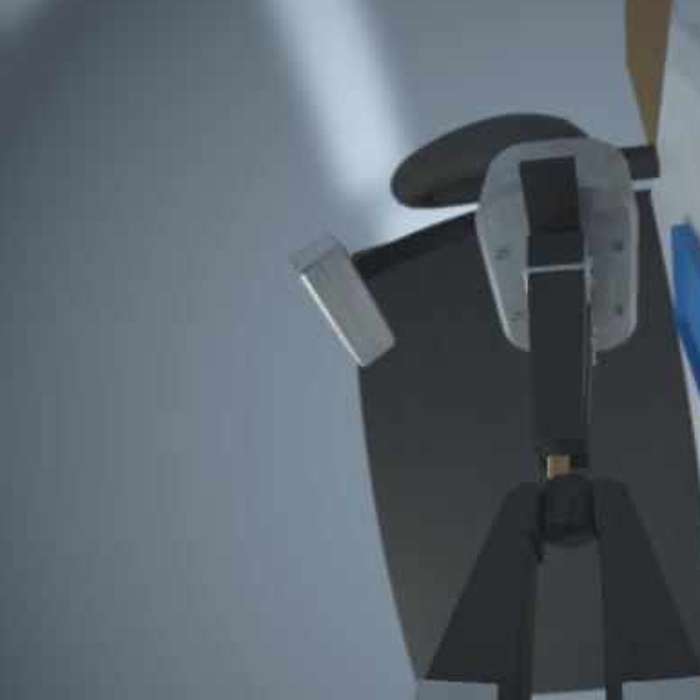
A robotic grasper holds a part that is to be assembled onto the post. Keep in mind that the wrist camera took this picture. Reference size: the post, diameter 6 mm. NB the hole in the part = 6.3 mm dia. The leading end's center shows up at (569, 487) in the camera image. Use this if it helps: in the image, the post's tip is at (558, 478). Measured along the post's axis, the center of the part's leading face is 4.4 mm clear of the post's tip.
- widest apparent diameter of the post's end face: 20 px
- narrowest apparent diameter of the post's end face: 9 px
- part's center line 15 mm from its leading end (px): (568, 534)
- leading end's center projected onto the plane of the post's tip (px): (568, 474)

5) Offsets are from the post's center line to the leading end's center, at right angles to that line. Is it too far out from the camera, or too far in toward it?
Too far in toward the camera, 2.9 mm.

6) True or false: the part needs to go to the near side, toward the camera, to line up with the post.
False

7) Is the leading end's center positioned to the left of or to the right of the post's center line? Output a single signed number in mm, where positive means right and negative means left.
+3.2

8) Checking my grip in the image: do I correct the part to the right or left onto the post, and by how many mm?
Left, 3.2 mm

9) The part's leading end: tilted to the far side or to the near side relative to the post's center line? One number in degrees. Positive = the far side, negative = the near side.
+9
